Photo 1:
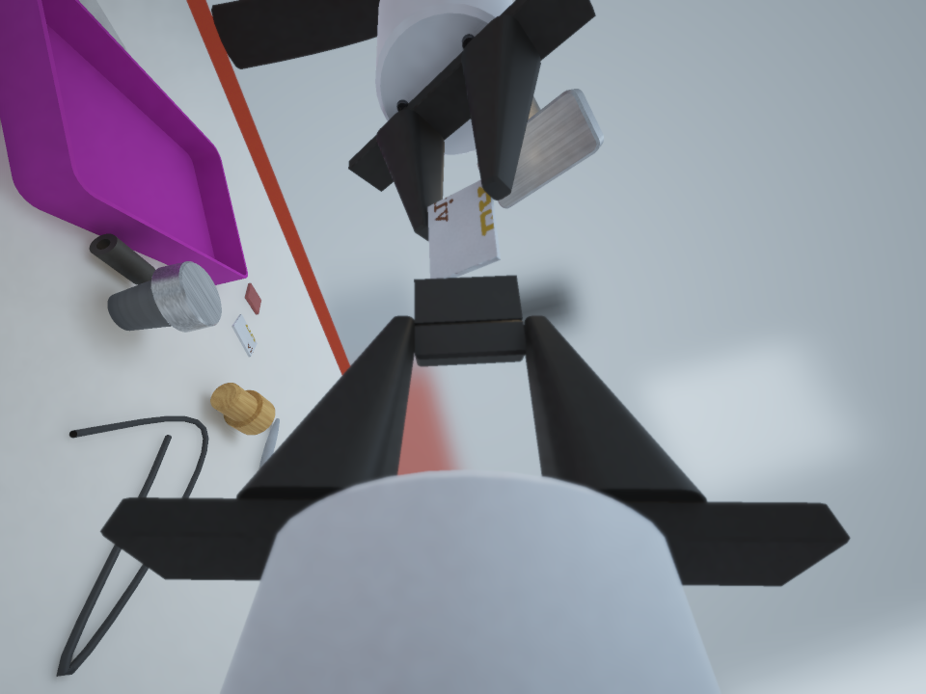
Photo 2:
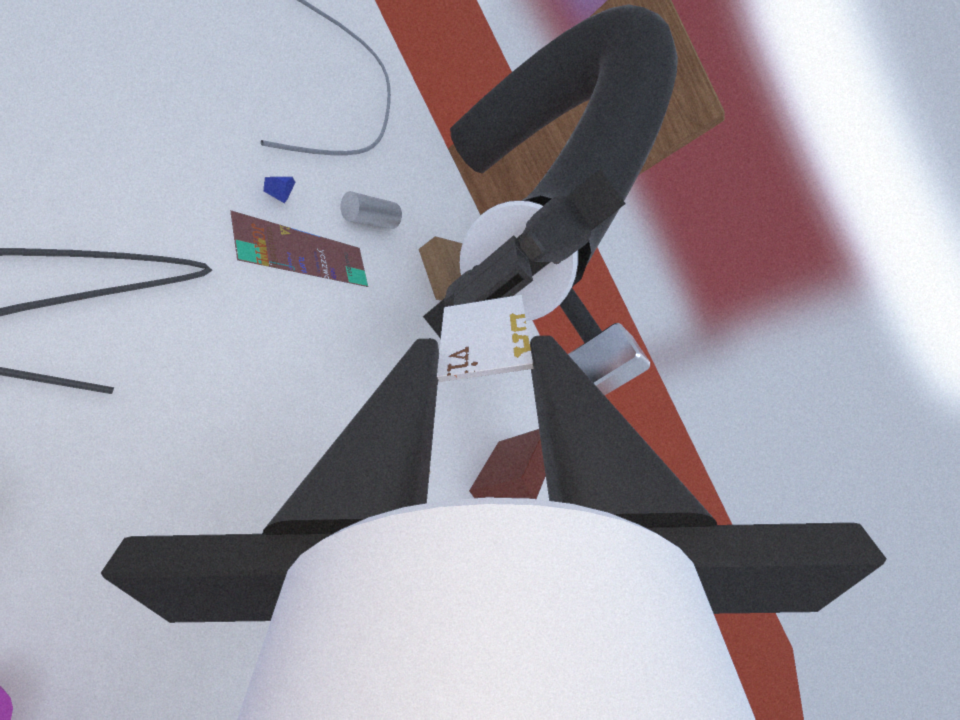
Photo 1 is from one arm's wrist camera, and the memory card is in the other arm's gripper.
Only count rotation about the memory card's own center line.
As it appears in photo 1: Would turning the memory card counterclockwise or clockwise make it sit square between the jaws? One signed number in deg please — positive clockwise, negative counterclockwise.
-9

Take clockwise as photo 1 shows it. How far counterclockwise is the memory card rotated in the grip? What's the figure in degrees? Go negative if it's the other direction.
-9
